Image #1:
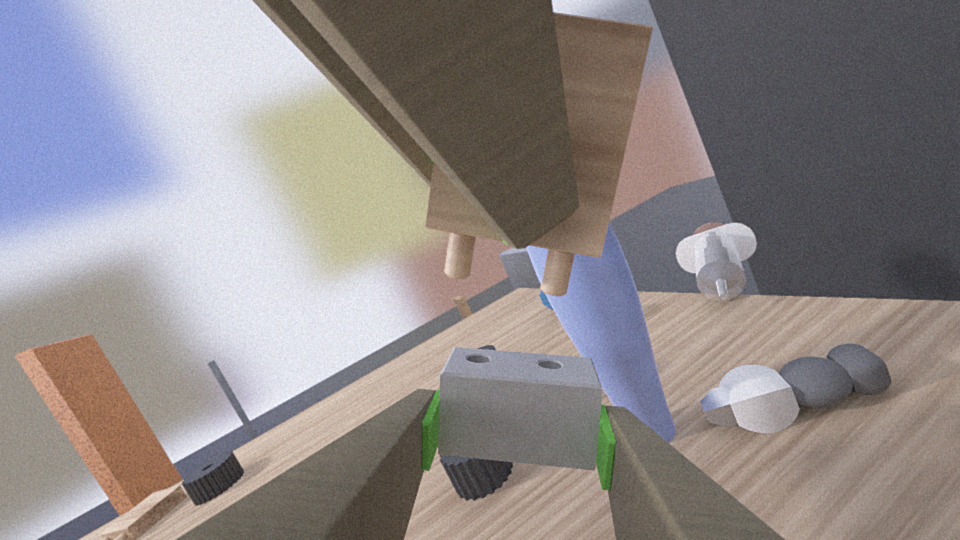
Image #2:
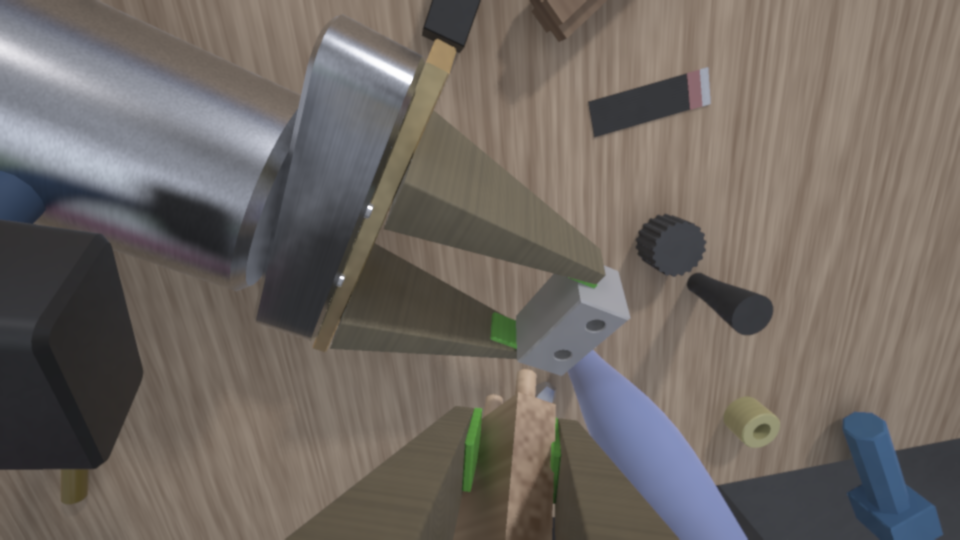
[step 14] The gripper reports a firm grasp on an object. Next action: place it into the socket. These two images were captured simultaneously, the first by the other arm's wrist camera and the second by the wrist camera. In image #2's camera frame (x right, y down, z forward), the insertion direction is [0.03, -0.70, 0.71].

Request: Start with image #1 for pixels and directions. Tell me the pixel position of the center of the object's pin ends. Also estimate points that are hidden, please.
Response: (504, 284)
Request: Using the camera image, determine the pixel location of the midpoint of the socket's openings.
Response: (513, 360)
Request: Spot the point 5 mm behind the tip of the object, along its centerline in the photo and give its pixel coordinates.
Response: (508, 261)
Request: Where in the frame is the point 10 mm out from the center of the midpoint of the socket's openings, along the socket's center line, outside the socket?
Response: (515, 327)
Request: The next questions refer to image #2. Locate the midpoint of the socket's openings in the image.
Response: (578, 341)
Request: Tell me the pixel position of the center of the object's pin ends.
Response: (509, 385)
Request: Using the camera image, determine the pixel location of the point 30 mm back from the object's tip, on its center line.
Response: (498, 494)
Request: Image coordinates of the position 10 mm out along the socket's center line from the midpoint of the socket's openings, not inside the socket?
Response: (582, 364)
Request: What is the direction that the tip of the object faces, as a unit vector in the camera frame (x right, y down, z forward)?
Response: [0.14, -0.76, 0.64]
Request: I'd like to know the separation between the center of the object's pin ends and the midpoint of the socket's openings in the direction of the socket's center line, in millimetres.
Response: 28.3 mm
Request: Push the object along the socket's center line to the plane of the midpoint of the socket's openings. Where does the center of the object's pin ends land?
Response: (508, 312)
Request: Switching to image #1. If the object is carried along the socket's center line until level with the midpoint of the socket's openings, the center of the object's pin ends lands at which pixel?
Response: (498, 410)
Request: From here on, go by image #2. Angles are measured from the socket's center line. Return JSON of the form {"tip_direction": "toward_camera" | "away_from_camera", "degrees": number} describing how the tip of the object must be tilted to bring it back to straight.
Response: {"tip_direction": "away_from_camera", "degrees": 4}
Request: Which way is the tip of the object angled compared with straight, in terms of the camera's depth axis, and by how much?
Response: Toward the camera, 4°
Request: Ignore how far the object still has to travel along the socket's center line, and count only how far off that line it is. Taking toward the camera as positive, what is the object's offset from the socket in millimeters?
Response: 19.5 mm
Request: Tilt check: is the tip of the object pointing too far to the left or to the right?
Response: right
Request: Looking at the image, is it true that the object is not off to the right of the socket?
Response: Yes
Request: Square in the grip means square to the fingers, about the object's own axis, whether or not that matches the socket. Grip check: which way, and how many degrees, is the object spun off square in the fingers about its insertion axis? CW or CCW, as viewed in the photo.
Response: CW 26°
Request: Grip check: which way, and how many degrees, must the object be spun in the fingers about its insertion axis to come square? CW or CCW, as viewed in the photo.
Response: CCW 26°
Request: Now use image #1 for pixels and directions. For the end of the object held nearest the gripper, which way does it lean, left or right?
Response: right
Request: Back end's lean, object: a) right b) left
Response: a
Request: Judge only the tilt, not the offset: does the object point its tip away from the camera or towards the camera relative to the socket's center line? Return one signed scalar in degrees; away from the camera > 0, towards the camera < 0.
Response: +3
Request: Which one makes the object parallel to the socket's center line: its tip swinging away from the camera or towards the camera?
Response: towards
